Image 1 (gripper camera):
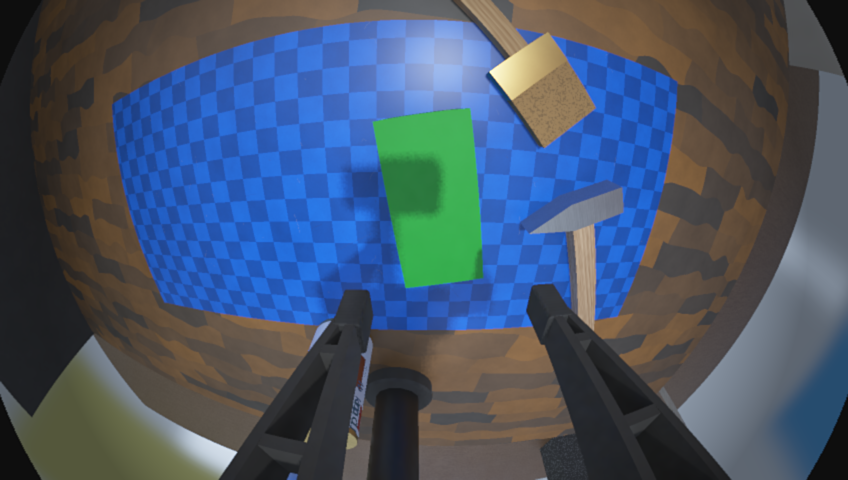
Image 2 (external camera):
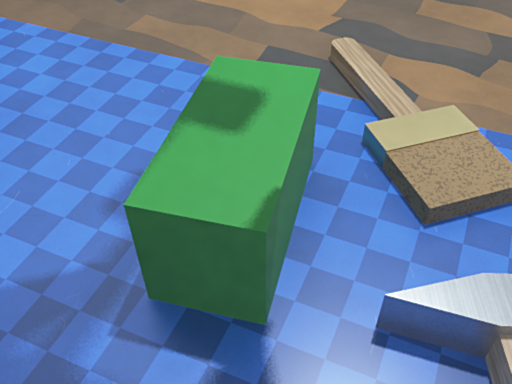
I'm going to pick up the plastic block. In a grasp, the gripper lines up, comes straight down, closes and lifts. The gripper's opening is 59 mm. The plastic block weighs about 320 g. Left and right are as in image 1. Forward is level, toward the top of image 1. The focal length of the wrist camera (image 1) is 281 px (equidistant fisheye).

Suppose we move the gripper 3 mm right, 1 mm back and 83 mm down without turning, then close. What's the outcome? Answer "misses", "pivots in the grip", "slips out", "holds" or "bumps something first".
bumps something first

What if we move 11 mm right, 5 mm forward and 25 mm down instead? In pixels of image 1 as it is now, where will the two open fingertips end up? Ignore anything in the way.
[404, 258] and [535, 254]

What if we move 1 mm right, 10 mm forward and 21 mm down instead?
[378, 253] and [518, 250]

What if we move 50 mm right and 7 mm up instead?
[510, 313] and [634, 298]

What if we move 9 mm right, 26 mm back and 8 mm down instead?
[401, 336] and [529, 329]

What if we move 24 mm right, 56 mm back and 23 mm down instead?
[432, 355] and [533, 347]

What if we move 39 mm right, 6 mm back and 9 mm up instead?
[479, 330] and [612, 314]

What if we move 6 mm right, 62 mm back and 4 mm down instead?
[399, 387] and [510, 381]

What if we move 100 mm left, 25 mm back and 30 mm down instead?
[225, 295] and [309, 300]
